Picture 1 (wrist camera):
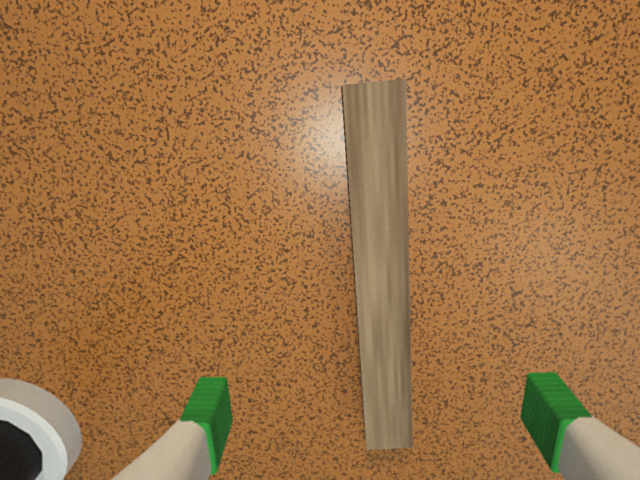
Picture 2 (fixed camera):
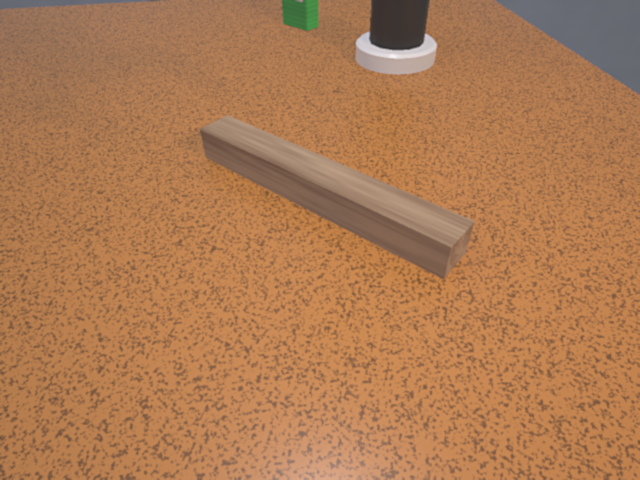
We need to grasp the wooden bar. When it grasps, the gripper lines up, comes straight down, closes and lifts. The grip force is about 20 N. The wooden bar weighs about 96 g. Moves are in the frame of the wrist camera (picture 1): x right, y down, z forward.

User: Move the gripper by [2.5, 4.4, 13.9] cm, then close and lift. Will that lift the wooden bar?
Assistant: Yes.

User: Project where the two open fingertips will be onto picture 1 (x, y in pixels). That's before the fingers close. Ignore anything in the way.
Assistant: [318, 383] and [451, 381]

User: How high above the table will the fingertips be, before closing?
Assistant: 1.1 cm

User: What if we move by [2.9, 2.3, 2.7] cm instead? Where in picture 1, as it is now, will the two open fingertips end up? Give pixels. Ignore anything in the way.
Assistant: [329, 434] and [569, 432]

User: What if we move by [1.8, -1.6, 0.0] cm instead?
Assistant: [292, 344] and [585, 339]
